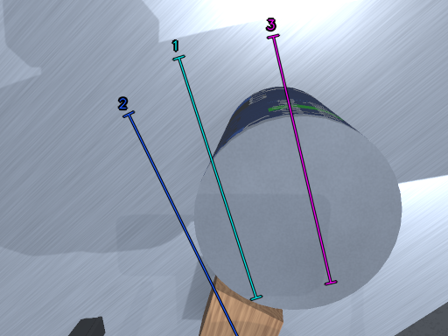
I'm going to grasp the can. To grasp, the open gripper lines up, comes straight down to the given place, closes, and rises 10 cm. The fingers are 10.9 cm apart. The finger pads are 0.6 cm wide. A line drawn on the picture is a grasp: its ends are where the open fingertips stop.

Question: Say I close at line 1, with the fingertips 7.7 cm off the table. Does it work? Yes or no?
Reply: No
